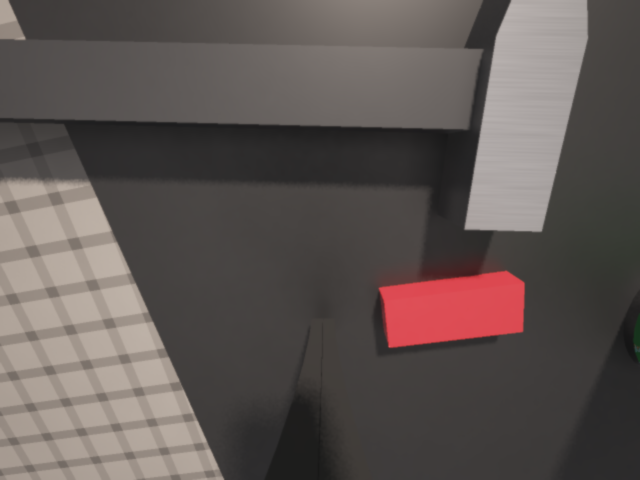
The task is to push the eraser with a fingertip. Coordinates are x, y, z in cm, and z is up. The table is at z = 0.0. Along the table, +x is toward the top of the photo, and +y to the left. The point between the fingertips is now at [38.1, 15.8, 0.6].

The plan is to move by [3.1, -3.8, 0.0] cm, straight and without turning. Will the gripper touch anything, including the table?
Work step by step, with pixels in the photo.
Path of the gripper's tip: [323, 332] to [411, 269]
Height above the table: 0.6 cm to 0.6 cm
After 2.7 cm, a finger hits the eraser at [384, 300].
Answer: Yes

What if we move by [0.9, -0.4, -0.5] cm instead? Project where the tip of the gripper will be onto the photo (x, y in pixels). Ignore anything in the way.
[331, 310]
